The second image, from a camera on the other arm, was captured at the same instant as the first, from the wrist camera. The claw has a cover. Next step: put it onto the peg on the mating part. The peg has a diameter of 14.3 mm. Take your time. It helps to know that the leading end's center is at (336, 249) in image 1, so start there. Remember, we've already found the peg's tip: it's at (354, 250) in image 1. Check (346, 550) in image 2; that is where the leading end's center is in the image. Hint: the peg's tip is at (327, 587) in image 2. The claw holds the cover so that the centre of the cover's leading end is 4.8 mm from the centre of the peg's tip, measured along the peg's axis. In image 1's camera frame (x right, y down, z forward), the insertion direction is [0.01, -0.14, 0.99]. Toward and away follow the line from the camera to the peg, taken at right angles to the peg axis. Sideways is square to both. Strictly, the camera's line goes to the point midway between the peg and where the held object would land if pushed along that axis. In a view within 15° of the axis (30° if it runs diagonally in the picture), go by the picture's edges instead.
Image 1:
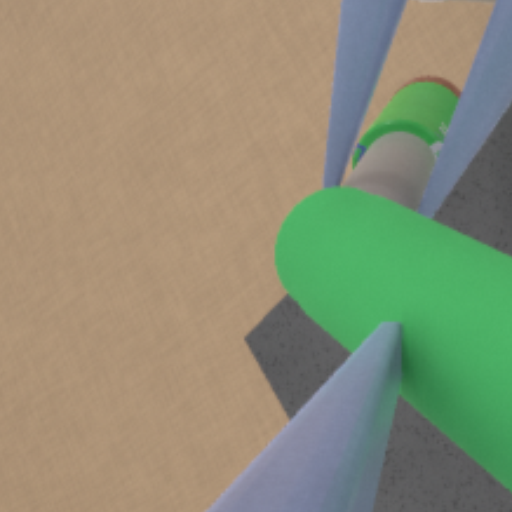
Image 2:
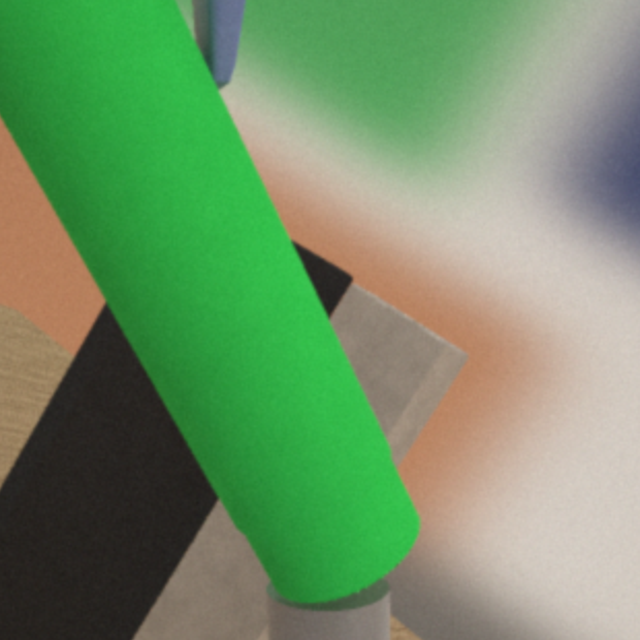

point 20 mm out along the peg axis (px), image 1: (331, 292)
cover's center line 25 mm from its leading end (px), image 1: (395, 287)
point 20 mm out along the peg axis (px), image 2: (325, 419)
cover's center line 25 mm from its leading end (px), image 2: (249, 367)
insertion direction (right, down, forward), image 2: [0.02, 0.97, 0.25]
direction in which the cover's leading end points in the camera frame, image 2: [0.43, 0.80, 0.41]
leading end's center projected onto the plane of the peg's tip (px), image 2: (346, 589)
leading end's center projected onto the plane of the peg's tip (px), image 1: (342, 240)
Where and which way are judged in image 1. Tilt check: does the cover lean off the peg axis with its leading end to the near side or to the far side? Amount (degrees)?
17° to the far side
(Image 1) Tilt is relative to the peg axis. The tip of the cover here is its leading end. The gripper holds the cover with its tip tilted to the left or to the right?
The tip is tilted to the left.
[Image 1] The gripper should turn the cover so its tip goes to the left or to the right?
So the tip goes to the right.
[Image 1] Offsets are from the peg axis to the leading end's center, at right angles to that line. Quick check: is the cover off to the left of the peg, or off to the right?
It's off to the left.
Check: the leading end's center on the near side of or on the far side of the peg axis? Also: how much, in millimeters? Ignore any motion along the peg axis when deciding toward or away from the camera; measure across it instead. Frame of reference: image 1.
0 mm
